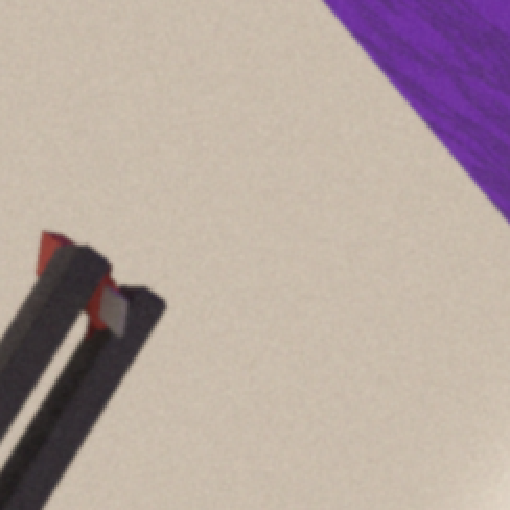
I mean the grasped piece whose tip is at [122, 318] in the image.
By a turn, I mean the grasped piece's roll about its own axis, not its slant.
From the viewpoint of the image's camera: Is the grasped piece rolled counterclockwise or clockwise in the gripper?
Counterclockwise

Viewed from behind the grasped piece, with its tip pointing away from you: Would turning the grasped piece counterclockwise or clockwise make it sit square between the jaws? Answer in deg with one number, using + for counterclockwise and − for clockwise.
+26

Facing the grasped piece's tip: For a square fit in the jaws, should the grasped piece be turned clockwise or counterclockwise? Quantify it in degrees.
26° clockwise
